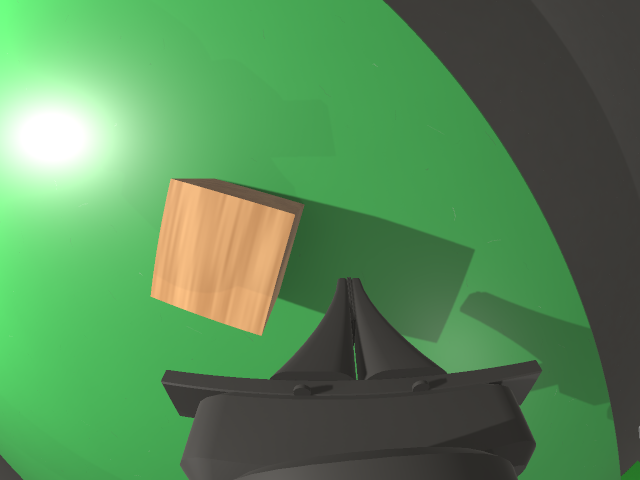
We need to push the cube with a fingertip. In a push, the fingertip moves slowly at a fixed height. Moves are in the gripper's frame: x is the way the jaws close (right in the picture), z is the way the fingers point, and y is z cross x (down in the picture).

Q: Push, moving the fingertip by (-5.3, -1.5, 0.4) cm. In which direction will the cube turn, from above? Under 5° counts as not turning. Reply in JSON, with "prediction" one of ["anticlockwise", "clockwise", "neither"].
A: {"prediction": "neither"}

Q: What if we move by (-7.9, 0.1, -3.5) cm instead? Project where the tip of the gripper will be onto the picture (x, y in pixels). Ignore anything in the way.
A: (160, 336)

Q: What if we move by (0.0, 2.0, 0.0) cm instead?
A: (347, 321)

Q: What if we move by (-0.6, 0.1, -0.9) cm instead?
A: (336, 302)

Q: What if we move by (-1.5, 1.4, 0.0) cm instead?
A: (317, 314)

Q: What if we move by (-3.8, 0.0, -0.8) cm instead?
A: (264, 300)
